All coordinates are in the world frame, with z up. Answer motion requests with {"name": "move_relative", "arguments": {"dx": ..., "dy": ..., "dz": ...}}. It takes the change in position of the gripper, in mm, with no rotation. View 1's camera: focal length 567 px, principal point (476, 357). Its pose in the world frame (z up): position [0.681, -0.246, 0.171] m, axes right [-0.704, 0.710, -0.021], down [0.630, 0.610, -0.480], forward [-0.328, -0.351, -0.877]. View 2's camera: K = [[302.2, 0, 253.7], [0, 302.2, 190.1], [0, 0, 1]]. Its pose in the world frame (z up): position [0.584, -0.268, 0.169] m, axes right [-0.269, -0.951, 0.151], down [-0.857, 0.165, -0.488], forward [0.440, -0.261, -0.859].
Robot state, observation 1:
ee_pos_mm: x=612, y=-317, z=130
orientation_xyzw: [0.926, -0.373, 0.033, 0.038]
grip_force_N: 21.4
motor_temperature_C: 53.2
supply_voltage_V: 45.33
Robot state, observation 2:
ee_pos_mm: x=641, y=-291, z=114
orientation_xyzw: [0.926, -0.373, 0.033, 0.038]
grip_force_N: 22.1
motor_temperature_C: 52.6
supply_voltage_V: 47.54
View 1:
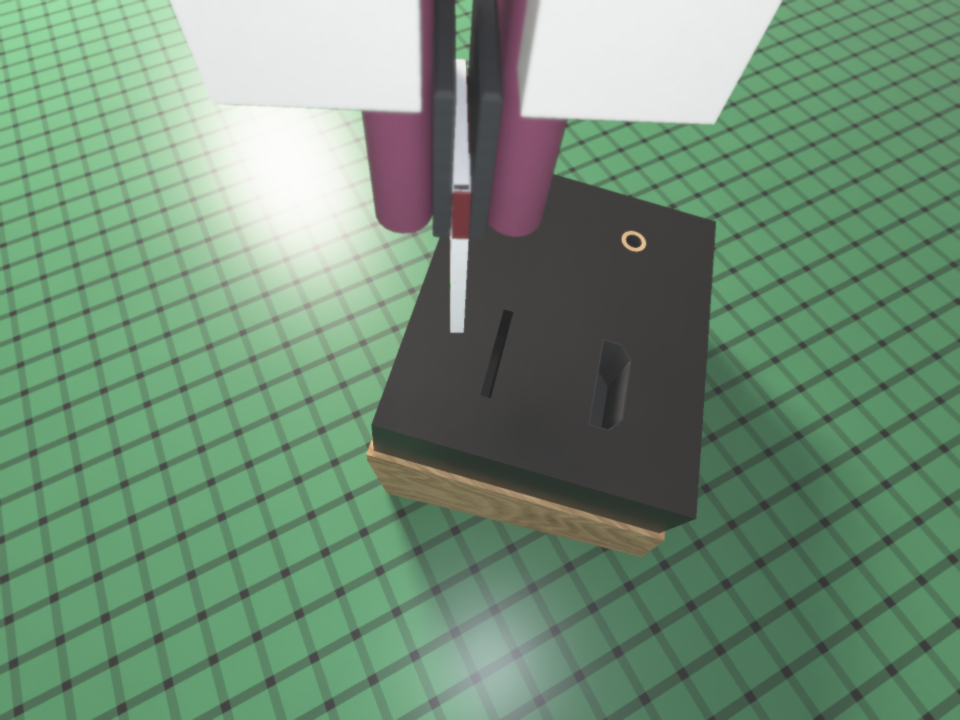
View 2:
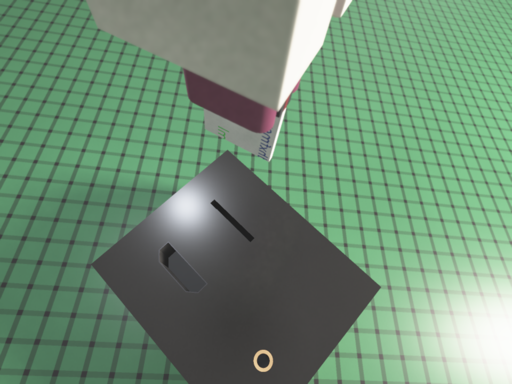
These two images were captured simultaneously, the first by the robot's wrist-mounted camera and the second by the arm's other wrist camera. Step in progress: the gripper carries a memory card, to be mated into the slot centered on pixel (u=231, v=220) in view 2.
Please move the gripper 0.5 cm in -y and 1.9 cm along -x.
{"name": "move_relative", "arguments": {"dx": -19, "dy": -5, "dz": 0}}
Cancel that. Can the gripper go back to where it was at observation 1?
{"name": "move_relative", "arguments": {"dx": -29, "dy": -26, "dz": 16}}
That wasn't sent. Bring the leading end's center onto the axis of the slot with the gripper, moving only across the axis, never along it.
{"name": "move_relative", "arguments": {"dx": -13, "dy": 6, "dz": -2}}
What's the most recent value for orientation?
[0.926, -0.373, 0.033, 0.038]
